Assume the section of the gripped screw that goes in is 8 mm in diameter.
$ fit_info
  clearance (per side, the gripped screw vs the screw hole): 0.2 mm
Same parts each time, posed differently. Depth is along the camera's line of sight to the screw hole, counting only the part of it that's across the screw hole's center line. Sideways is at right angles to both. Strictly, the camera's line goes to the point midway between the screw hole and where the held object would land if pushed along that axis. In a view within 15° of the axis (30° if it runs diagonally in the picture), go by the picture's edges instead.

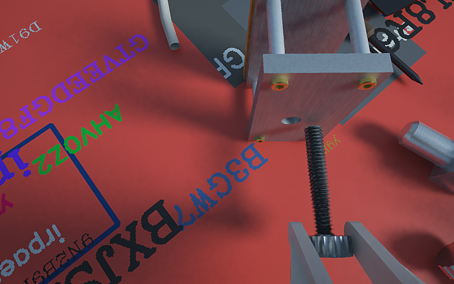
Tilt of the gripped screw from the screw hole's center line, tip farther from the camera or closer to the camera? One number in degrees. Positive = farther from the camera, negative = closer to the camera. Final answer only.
0
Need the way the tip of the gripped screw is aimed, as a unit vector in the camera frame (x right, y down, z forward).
[-0.01, -0.95, 0.30]
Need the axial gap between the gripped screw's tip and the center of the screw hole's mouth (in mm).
2.2

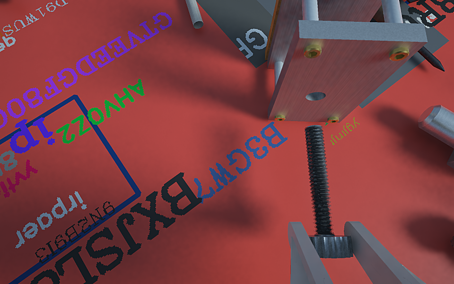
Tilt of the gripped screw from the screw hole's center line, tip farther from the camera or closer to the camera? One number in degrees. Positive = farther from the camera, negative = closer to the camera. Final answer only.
-1
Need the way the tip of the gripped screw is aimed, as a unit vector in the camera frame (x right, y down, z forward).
[-0.01, -0.96, 0.28]
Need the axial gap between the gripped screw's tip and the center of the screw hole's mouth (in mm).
12.9

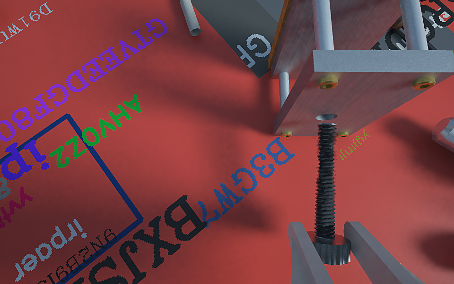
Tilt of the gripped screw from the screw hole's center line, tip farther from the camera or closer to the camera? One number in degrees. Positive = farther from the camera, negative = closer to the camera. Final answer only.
-9
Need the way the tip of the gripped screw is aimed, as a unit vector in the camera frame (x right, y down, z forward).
[0.04, -1.00, 0.05]
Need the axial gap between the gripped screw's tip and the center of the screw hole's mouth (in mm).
3.0

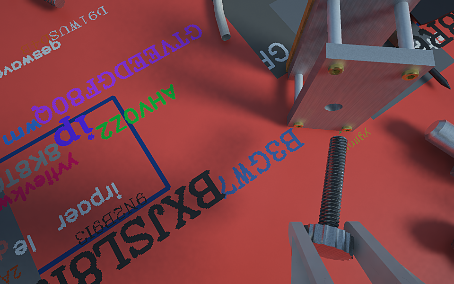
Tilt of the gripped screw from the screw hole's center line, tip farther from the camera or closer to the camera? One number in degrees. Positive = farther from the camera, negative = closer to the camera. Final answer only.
17
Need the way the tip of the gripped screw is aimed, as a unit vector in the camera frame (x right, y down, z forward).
[0.30, -0.82, 0.50]
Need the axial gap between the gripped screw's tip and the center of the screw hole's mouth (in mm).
16.8

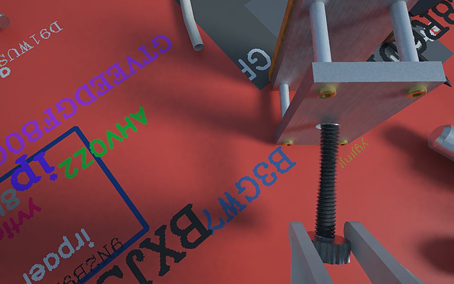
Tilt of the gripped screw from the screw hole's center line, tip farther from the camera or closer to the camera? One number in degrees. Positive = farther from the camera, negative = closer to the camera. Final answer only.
-9
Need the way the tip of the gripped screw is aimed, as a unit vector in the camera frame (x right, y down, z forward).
[0.08, -0.99, 0.08]
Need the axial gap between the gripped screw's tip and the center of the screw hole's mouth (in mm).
1.2

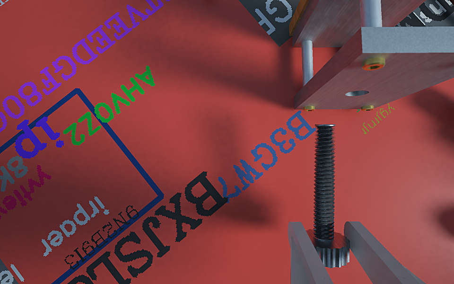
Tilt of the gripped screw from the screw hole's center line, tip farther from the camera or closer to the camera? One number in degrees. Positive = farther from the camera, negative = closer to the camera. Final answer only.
-8
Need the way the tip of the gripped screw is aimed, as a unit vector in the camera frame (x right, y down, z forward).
[-0.01, -1.00, -0.07]
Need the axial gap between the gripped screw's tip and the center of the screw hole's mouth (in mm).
11.6

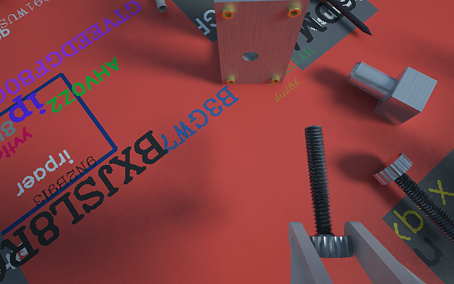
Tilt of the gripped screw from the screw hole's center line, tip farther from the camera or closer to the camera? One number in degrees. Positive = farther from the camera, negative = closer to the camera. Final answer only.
0
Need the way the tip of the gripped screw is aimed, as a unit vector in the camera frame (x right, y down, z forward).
[-0.01, -0.96, 0.29]
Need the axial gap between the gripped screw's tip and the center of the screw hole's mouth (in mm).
45.8

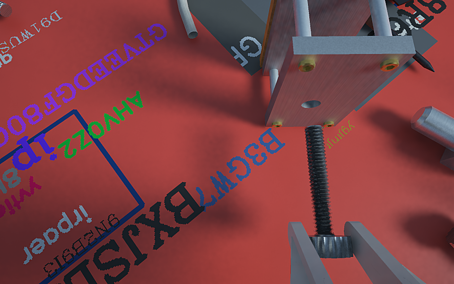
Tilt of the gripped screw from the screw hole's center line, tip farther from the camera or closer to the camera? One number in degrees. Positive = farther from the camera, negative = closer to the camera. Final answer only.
0
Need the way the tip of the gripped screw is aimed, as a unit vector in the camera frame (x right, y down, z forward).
[-0.01, -0.96, 0.28]
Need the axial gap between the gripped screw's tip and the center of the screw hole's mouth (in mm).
11.1
